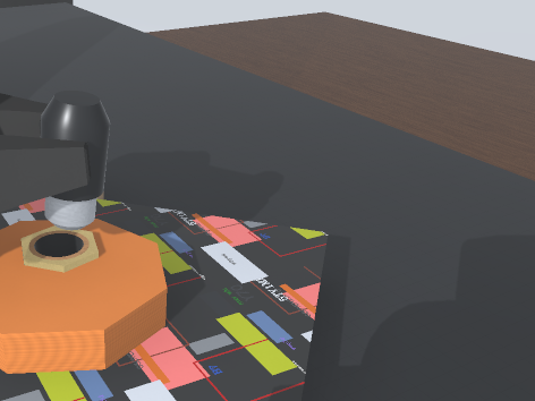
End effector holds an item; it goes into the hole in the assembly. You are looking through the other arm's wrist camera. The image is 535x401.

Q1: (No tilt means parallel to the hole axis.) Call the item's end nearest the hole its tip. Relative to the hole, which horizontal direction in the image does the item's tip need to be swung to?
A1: Right
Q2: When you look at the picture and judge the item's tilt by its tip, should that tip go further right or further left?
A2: The tip should go further right.
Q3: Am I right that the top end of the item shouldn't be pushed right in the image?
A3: Yes
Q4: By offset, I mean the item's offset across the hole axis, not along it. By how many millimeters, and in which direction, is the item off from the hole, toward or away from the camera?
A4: 5 mm toward the camera
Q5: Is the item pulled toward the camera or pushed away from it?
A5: pulled
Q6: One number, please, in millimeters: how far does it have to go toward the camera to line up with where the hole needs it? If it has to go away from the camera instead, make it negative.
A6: -5 mm
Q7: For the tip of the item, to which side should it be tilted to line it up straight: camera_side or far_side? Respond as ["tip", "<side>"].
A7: ["tip", "camera_side"]
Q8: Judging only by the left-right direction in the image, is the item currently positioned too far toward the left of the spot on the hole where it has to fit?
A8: No
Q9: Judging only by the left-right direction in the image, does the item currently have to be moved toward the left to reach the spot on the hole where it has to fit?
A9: Yes
